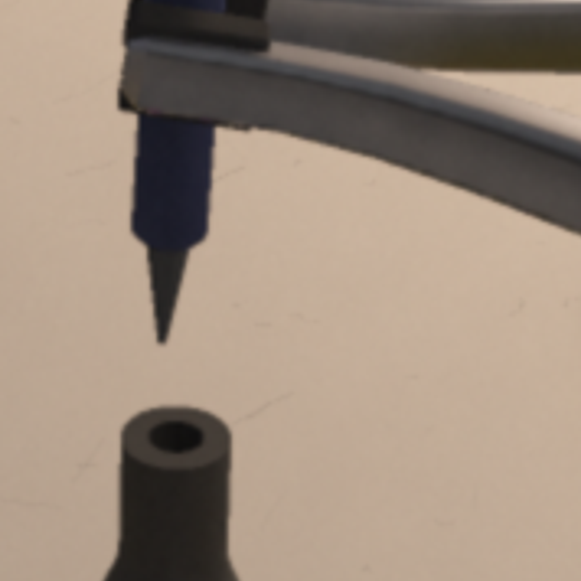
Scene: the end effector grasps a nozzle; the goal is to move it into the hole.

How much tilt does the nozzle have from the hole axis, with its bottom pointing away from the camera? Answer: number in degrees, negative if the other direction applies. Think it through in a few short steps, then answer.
If it were straight, the nozzle would be seen about 57° from end-on
It's seen about 55° from end-on
Its back end leans 57 - 55 = 2° toward the camera, so its bottom points away from the camera
So: +2

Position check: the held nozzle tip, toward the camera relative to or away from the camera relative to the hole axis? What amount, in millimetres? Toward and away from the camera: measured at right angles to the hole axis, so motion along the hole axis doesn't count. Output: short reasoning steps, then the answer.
Bottom at (161, 342), hole at (176, 436)
Gap along the axis ≈ 13.3 mm
Pushed straight in, it lands at (159, 435)
Its miss has a component of 0.7 px away from the camera
Scale that way ≈ 4.76 px/mm
Offset = 0.7 / 4.76 = 0.1 mm
So: 0.1 mm away

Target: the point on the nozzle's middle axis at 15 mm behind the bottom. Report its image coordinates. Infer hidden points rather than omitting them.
(168, 236)

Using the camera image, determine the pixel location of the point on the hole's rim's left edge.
(147, 436)

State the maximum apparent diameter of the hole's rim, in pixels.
57

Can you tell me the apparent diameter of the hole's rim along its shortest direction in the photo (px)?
32

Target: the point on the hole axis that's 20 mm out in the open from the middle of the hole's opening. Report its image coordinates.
(180, 295)

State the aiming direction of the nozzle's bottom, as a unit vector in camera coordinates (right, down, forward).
[-0.05, 0.83, 0.55]

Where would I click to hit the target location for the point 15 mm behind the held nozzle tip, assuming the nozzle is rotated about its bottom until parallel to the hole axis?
(164, 234)
